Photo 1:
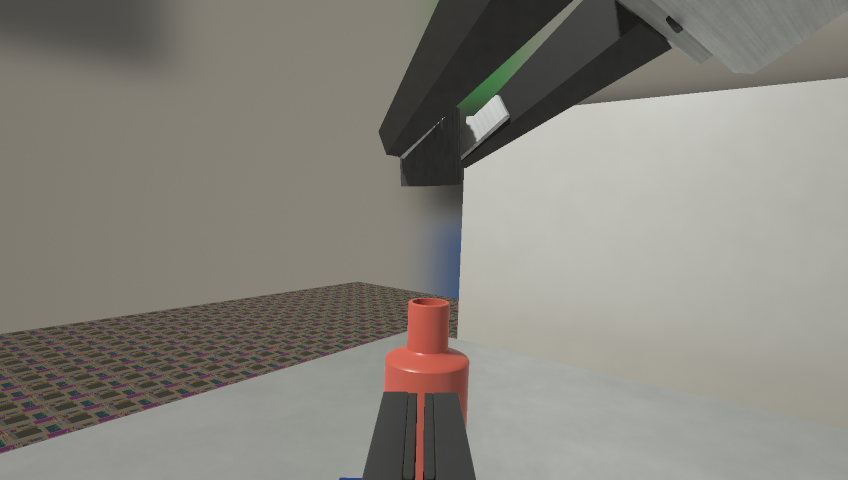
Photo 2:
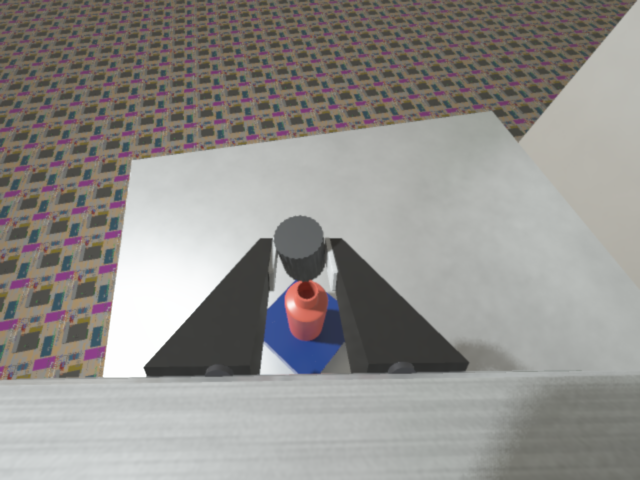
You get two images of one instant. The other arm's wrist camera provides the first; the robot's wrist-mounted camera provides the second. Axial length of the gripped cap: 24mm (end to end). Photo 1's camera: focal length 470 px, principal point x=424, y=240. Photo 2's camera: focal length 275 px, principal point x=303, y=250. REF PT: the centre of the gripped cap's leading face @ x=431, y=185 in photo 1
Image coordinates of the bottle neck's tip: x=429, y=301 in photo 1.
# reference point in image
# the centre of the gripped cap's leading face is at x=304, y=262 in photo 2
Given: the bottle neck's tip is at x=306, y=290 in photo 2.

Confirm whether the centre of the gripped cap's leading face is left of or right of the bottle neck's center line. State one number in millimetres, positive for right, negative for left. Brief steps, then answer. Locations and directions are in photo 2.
Leading end at x=304, y=262, bottle neck at x=306, y=290
Gap along the axis ≈ 39.7 mm
Pushed straight on, it lands at x=304, y=290
Its miss has a component of 2.5 px left
Scale that way ≈ 1.65 px/mm
Offset = 2.5 / 1.65 = 1.5 mm
Answer: -1.5

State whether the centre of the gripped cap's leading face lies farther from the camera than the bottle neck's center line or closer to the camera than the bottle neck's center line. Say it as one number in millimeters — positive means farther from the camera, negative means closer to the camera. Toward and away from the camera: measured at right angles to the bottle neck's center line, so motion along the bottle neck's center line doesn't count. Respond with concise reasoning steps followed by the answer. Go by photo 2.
Photo 2: leading end at x=304, y=262, bottle neck at x=306, y=290
Photo 1: leading end at x=431, y=185, bottle neck at x=429, y=301
Let g be the gap along the axis, d the offset away from photo 2's camera, and s the offset to the right in photo 2
s ≈ -1.5 mm
In photo 2 it looks 13.2 mm out along the axis: 0.35 g + 0.94 d + 0.01 s = 13.2
In photo 1 it looks 38.6 mm out along the axis: 0.98 g + 0.15 d + 0.13 s = 38.6
Solving: g = 39.7 mm, d = -0.7 mm
Answer: -0.7

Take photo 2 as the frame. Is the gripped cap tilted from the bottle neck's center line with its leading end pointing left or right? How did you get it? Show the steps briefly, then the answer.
Leading end at x=304, y=262
20 mm back along its center line: x=299, y=241
If it were straight, that would be at x=304, y=240
The difference has a component of 5.0 px left
At about 2.42 px/mm, that's 5.0 / 2.42 = 2.1 mm
Its back end leans asin(2.1 / 20) = 6° that way, so its leading end points right
Answer: right
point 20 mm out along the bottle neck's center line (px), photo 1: x=431, y=243
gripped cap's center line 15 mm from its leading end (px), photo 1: x=429, y=139
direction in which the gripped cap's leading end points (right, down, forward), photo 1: [0.04, 0.99, 0.14]
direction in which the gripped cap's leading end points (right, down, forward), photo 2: [0.10, 0.47, 0.88]
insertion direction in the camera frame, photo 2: [0.00, 0.48, 0.88]
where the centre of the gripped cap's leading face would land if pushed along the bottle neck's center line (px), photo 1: x=427, y=302
